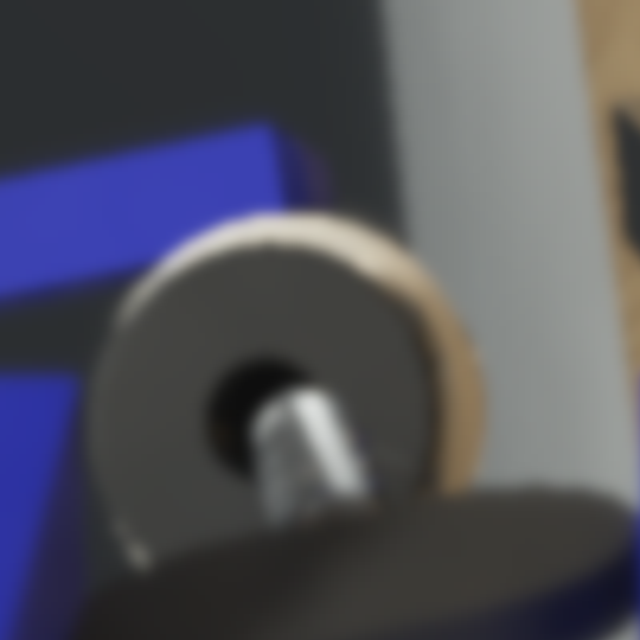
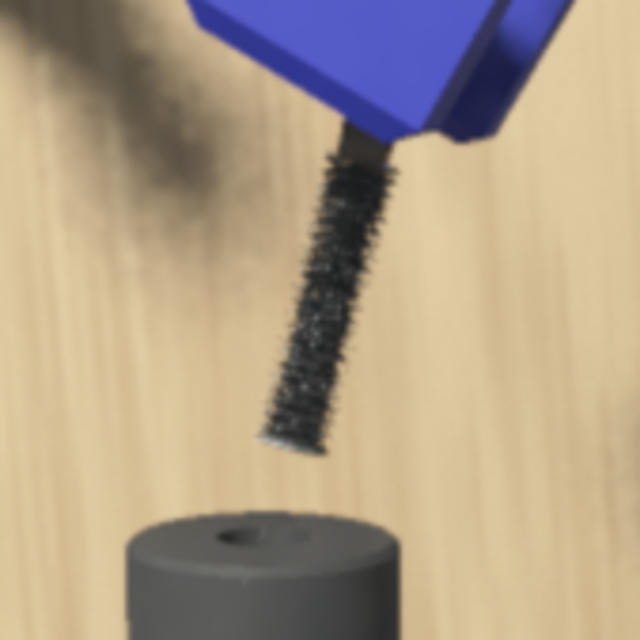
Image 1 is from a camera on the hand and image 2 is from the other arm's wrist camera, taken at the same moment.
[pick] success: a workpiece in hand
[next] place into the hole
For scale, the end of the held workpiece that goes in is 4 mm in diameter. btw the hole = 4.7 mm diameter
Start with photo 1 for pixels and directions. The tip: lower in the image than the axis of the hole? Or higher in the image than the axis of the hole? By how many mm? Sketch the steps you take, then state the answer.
Tip at [308, 444], hole at [264, 419]
Gap along the axis ≈ 4.1 mm
Pushed straight in, it lands at [315, 442]
Its miss has a component of 23.3 px down in the image
Scale that way ≈ 27.06 px/mm
Offset = 23.3 / 27.06 = 0.9 mm
Answer: 0.9 mm lower
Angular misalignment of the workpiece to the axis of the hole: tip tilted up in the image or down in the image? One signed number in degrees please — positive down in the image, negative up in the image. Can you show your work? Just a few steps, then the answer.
Tip at [308, 444]
20 mm back along its center line: [358, 604]
If it were straight, that would be at [266, 454]
The difference has a component of 150.7 px down in the image
At about 34.31 px/mm, that's 150.7 / 34.31 = 4.4 mm
Its rear end leans asin(4.4 / 20) = 13° that way, so its tip points up in the image
Answer: -13
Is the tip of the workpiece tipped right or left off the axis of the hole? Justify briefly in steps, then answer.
Tip at [308, 444]
20 mm back along its center line: [358, 604]
If it were straight, that would be at [266, 454]
The difference has a component of 94.0 px right
At about 32.4 px/mm, that's 94.0 / 32.4 = 2.9 mm
Its rear end leans asin(2.9 / 20) = 8° that way, so its tip points left
Answer: left
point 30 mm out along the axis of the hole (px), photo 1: [182, 427]
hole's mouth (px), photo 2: [263, 536]
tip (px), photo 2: [290, 448]
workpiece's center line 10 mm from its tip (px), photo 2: [340, 252]
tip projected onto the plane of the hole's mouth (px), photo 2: [290, 529]
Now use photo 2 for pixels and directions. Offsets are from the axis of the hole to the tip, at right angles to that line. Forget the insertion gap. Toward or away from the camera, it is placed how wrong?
Too far away from the camera
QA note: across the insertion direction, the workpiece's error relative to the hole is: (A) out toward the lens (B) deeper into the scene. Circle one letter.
B
